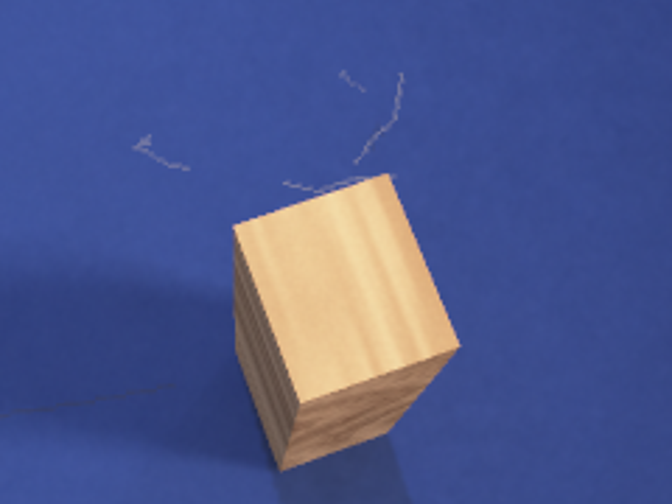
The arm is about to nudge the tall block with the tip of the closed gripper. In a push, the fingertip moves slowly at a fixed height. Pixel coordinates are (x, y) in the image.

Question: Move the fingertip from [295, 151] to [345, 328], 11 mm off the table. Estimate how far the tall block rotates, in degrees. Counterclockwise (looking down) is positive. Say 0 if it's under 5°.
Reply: -26
